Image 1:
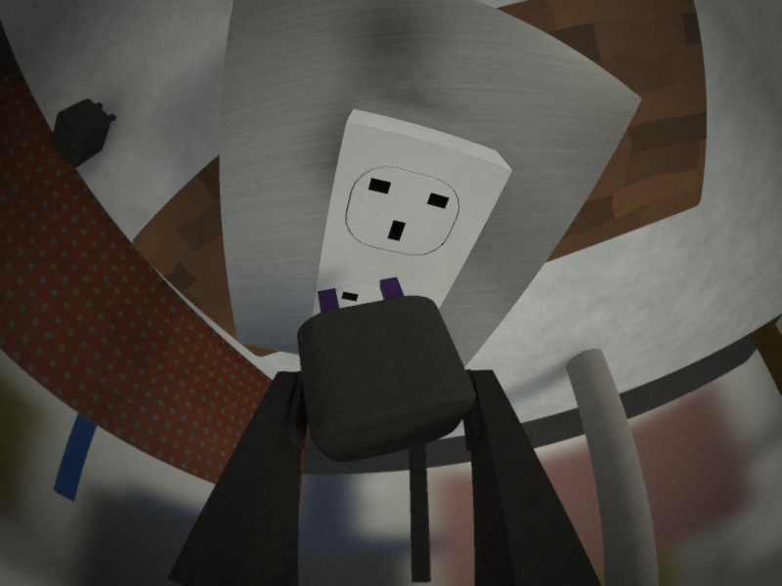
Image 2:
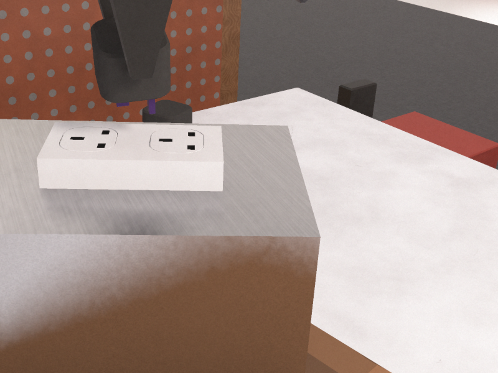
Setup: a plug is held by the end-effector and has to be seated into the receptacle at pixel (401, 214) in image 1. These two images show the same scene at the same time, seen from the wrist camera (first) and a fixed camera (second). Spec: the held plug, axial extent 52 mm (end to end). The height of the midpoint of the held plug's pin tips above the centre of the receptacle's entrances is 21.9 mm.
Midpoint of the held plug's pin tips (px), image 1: [359, 303]
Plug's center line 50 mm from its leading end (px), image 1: [394, 431]
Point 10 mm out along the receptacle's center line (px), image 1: [402, 229]
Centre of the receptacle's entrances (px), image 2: [177, 140]
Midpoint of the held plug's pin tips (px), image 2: [134, 103]
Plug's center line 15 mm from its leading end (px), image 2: [132, 84]
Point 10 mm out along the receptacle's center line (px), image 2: [177, 126]
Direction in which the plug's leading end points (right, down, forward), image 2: [-0.07, 0.73, 0.68]
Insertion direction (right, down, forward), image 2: [-0.05, 0.89, 0.46]
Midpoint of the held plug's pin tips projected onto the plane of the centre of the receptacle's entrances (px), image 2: [134, 134]
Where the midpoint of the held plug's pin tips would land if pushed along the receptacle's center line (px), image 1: [362, 266]
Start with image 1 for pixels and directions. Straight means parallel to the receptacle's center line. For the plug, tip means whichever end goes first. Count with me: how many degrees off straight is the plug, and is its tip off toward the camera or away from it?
3 degrees, toward the camera.
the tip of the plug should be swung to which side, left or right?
right
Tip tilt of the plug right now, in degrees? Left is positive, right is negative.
+15°
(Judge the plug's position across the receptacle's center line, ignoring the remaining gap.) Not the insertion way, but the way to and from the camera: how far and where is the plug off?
26.0 mm too far from the camera
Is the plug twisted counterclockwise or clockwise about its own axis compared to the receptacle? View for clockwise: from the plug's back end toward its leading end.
Counterclockwise
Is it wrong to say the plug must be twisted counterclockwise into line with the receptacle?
Yes
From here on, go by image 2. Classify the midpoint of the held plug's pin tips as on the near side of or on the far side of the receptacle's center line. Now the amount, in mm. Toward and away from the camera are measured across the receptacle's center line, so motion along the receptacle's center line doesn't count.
Far side, 10.6 mm
